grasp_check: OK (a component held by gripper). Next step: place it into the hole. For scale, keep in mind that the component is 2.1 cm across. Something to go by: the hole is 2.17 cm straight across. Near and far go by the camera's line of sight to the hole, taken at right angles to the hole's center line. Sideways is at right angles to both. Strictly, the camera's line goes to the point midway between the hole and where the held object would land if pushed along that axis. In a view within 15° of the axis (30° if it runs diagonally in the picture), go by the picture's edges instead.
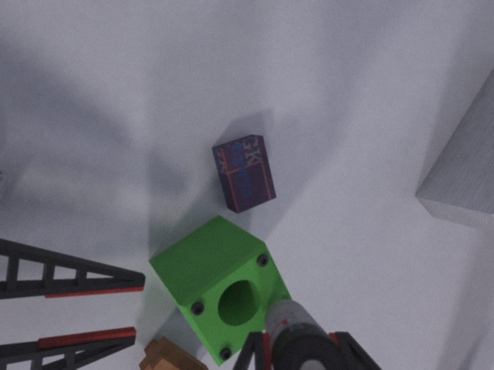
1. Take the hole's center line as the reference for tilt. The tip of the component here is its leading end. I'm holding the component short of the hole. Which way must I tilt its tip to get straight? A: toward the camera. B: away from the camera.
A
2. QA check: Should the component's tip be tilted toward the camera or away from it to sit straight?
The tip should be tilted 33° toward the camera.
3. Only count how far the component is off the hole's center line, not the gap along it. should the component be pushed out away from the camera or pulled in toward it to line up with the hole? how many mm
pulled in toward the camera, 22.3 mm
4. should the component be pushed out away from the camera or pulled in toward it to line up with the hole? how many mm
pulled in toward the camera, 22.3 mm
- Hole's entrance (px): (240, 303)
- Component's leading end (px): (286, 322)
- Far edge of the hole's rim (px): (254, 315)
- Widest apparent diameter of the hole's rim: 50 px
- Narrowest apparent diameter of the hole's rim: 39 px
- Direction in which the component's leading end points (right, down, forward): [0.00, 0.15, 0.99]
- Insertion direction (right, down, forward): [-0.46, -0.17, 0.87]
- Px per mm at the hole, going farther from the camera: 1.8
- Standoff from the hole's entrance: 6.7 mm
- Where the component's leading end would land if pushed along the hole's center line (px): (278, 315)
